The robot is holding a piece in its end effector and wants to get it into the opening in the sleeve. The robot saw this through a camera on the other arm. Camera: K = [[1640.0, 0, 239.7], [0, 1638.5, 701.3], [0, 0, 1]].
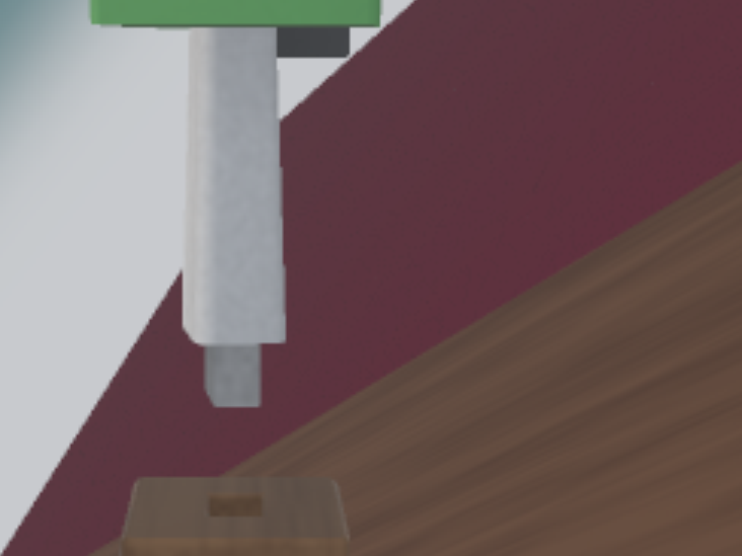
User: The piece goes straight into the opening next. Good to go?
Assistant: No. Turn the piece 8° clockwise, as seen from its tail end. Move the piece 3.7 mm to the near side. Then slide it straight in.
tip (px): x=232, y=400
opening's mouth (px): x=235, y=505
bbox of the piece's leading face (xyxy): [205, 392, 260, 408]
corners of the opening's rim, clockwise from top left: x=208, y=494, x=262, y=494, x=263, y=516, x=207, y=516
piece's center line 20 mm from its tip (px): x=232, y=98
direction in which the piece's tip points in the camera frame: [0.00, 0.93, 0.37]
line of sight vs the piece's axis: 78°
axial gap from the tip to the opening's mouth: 6.6 mm
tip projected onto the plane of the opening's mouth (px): x=232, y=491
